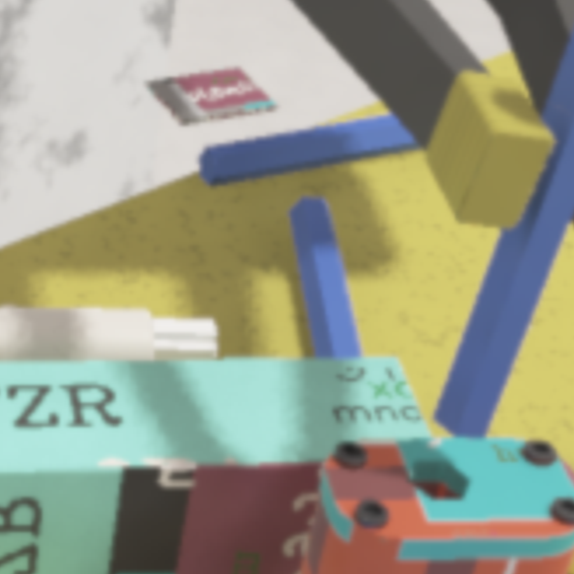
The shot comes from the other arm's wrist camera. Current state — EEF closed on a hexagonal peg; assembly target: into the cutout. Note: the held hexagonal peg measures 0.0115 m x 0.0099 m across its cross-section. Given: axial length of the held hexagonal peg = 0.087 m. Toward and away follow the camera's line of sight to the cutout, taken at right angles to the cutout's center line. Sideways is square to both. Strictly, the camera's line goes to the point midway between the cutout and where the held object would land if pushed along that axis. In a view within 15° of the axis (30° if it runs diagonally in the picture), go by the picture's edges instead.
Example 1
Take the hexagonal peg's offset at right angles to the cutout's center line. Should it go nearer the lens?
Yes
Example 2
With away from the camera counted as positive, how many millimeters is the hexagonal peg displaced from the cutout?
4.9 mm
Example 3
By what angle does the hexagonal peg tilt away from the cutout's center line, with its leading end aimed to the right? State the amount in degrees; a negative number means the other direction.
-3.6
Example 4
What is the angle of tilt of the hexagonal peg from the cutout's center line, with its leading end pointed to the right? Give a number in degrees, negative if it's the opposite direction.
-3.6
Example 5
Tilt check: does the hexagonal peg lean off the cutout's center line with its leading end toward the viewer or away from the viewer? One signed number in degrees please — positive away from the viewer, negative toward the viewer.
-3.7
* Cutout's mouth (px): (439, 480)
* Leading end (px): (460, 422)
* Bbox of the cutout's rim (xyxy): [407, 460, 470, 500]
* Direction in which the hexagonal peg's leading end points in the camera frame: [-0.14, 0.79, 0.60]
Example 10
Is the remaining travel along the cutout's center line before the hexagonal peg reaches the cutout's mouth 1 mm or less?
No
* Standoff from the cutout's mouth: 10.2 mm
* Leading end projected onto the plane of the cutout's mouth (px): (448, 465)
